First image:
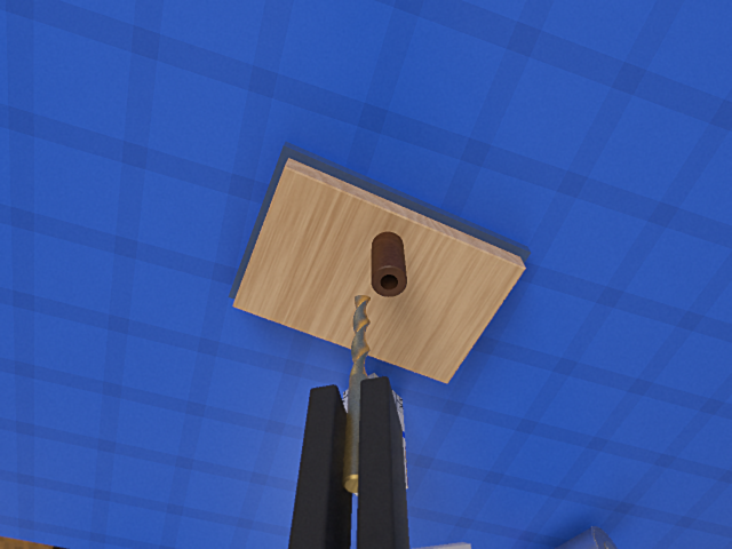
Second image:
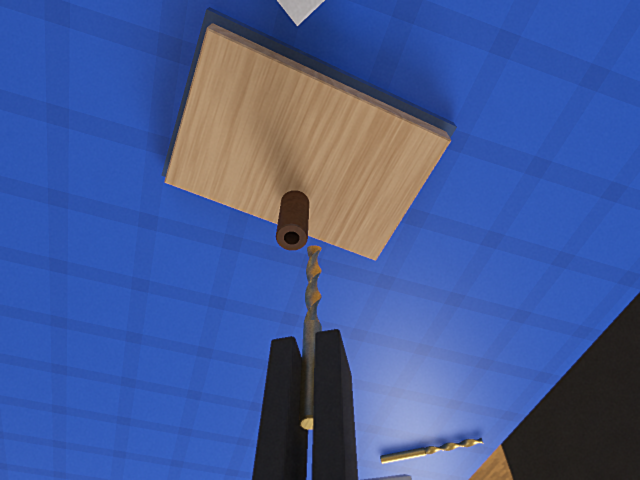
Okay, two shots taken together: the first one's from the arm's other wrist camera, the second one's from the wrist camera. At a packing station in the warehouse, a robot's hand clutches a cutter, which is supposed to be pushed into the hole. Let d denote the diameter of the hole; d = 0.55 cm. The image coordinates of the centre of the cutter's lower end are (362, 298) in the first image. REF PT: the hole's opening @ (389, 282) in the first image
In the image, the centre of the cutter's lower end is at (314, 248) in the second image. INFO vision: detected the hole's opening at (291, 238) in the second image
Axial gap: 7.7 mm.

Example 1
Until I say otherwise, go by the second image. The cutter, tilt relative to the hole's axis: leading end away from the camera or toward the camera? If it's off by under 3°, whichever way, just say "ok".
ok

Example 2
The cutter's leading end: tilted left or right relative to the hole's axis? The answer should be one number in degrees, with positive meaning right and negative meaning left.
0
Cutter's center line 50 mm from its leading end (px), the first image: (357, 421)
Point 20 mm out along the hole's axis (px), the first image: (390, 318)
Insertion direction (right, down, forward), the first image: [0.00, -0.50, 0.86]
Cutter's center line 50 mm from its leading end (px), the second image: (311, 364)
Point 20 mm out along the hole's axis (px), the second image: (288, 273)
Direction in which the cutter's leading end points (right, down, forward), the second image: [-0.01, -0.56, 0.83]
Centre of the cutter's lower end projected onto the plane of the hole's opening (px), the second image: (314, 235)
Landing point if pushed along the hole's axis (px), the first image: (363, 285)

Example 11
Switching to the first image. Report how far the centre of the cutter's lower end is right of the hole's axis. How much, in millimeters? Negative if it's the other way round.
-8.0

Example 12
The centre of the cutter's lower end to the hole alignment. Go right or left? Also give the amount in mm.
Right, 8.0 mm

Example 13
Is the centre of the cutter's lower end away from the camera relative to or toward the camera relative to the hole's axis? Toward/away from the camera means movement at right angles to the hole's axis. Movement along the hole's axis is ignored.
Away

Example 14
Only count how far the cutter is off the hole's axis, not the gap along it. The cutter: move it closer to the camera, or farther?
Closer
